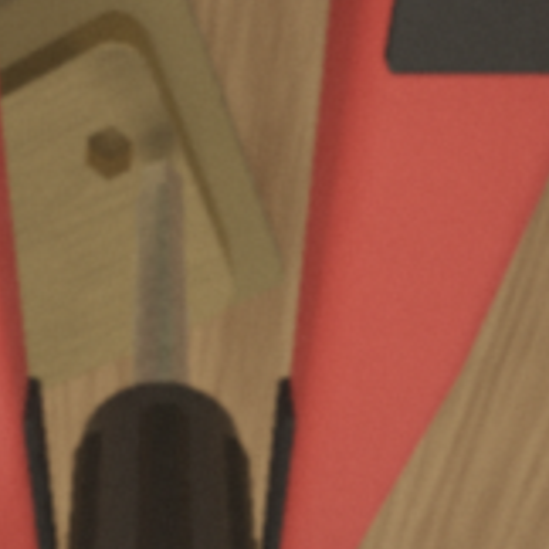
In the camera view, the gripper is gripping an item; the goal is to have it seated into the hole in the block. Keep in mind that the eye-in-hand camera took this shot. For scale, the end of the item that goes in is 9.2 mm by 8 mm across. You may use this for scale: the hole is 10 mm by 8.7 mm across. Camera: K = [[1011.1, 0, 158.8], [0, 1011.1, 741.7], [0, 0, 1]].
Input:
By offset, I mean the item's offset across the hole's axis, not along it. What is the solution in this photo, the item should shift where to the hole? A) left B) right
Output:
A

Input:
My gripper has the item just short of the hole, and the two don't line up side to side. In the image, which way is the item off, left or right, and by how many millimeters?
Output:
Right, 10.2 mm

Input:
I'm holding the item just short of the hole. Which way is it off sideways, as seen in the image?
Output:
Right.

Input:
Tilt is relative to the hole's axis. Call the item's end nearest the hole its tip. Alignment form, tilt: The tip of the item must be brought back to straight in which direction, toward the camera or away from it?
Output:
The tip must be brought back 3° away from the camera.

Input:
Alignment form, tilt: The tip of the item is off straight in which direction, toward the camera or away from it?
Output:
The tip is off straight by 3° toward the camera.

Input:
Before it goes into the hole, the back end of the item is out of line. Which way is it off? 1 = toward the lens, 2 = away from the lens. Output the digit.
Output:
2
